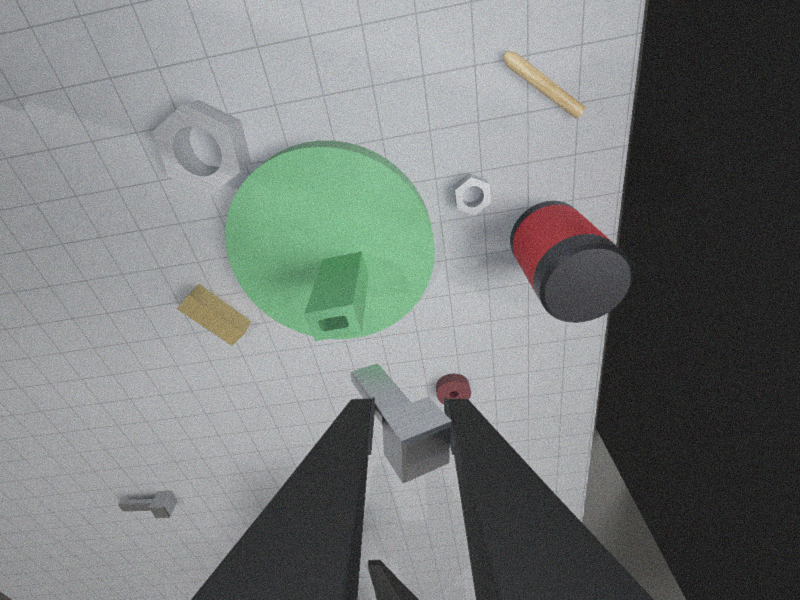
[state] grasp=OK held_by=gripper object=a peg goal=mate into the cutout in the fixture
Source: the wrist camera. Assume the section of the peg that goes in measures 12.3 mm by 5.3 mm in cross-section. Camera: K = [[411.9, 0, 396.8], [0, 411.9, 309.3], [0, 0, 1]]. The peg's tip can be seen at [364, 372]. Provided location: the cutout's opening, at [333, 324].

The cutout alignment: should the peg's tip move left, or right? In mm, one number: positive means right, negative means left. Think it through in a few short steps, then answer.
Tip at [364, 372], cutout at [333, 324]
Gap along the axis ≈ 39.0 mm
Pushed straight in, it lands at [370, 318]
Its miss has a component of 35.3 px right
Scale that way ≈ 2.1 px/mm
Offset = 35.3 / 2.1 = 16.8 mm
Final answer: -16.8
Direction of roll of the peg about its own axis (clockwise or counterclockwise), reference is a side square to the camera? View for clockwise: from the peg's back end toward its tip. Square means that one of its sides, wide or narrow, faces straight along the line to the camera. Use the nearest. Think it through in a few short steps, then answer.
Across its tip, its midline runs from [350, 377] to [378, 368]
Square to the camera, that would run from [352, 382] to [377, 362]
So it's rolled about 27° clockwise
Final answer: clockwise
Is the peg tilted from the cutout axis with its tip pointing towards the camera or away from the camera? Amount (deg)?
away, 12 deg
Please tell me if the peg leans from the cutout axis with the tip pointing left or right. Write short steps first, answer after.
Tip at [364, 372]
30 mm back along its center line: [400, 417]
If it were straight, that would be at [359, 431]
The difference has a component of 37.9 px right
At about 2.95 px/mm, that's 37.9 / 2.95 = 12.8 mm
Its back end leans asin(12.8 / 30) = 25° that way, so its tip points left
Final answer: left
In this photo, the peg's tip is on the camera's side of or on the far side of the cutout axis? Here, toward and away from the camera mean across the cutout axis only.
camera's side
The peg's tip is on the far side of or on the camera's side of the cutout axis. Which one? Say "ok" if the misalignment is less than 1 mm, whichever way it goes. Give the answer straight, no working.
camera's side
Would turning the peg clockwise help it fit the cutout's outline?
No.
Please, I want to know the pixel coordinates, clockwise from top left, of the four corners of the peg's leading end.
[349, 371], [378, 362], [379, 373], [351, 382]
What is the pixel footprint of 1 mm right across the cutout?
2.1
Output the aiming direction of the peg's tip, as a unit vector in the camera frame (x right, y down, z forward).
[-0.46, -0.39, 0.80]
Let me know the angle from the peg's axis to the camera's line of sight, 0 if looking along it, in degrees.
40 deg
